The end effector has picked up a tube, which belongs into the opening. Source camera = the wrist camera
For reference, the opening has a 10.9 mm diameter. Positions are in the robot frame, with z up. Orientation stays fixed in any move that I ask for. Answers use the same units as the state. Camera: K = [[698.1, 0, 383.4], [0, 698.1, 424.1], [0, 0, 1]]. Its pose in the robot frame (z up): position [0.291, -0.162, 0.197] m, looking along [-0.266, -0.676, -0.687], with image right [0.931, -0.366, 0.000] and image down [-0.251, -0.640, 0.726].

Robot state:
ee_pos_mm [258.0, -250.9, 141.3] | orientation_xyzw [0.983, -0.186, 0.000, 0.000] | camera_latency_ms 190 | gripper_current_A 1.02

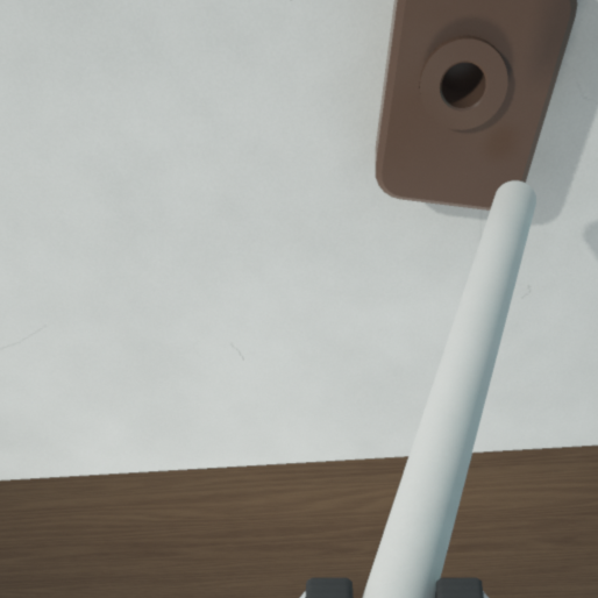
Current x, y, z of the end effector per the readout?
[258.0, -250.9, 141.3]

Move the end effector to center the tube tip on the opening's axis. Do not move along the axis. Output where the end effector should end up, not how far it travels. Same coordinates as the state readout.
[253.2, -224.8, 141.3]
